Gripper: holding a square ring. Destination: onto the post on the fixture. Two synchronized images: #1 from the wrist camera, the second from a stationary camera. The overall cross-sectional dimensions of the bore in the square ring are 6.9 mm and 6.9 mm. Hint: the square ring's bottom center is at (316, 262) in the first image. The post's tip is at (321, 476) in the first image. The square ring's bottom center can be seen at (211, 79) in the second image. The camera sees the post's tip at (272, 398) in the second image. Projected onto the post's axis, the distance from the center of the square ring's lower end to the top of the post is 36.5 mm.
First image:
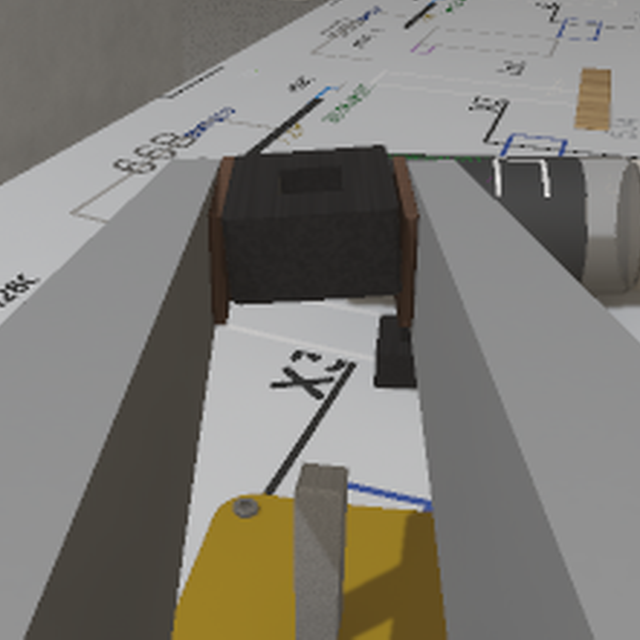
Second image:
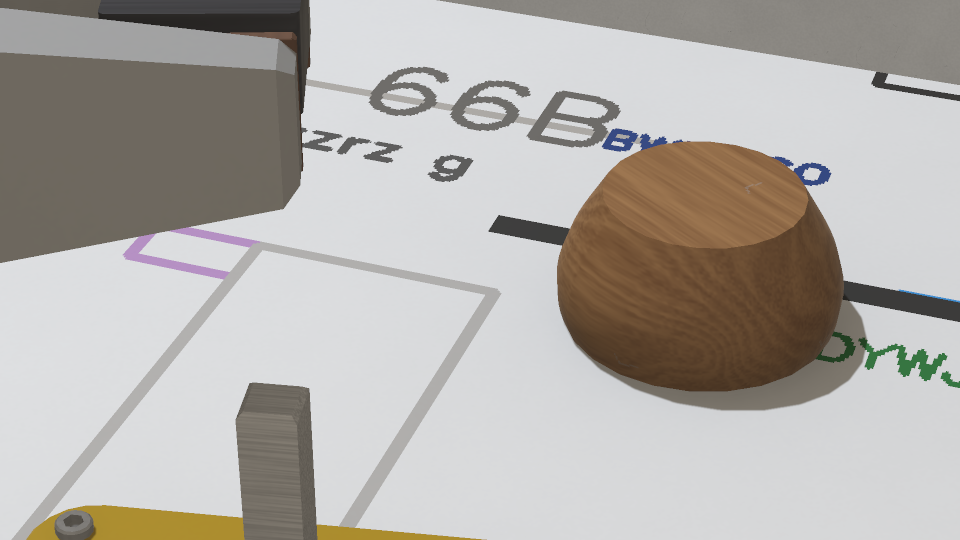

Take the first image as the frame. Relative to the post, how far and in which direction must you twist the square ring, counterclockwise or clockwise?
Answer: Twist it 10° clockwise.

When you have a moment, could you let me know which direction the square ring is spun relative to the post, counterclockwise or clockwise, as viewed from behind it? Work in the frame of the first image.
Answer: Counterclockwise

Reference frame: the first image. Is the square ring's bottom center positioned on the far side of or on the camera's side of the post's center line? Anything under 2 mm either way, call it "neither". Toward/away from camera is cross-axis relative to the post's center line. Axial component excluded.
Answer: Camera's side

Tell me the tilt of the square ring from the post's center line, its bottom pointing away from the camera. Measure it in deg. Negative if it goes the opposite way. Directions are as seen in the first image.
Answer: -1

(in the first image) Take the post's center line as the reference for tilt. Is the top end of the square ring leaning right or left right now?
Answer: Left
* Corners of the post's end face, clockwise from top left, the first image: (306, 462), (343, 466), (337, 490), (299, 486)
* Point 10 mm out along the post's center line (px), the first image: (322, 421)
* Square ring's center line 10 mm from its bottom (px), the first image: (310, 181)
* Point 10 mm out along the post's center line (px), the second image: (267, 318)
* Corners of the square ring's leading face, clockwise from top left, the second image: (126, 42), (310, 41), (303, 118), (105, 120)
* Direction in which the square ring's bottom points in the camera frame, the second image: [-0.01, 0.88, 0.48]
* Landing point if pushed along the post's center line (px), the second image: (235, 393)
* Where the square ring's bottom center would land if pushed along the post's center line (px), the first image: (314, 495)

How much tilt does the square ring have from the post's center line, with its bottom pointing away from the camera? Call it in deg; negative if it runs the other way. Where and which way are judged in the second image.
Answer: -5
